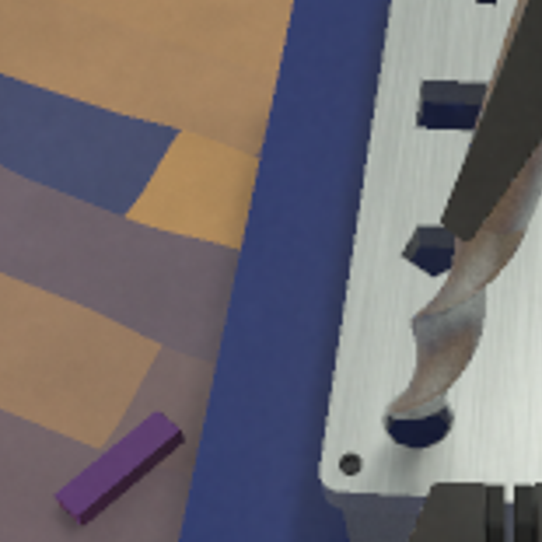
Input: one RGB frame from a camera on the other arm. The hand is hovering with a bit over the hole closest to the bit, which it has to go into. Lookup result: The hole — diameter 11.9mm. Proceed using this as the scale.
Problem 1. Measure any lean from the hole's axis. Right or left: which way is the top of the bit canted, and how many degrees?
Right, 14 degrees
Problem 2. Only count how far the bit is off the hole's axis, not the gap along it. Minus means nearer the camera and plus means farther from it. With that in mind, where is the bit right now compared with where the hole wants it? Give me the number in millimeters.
-2 mm
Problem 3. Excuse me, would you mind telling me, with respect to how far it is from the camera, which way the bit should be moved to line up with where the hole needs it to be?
Farther from the camera
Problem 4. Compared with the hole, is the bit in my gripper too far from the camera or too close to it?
It's too close to the camera.
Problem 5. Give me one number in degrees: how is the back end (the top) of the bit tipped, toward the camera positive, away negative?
+2°
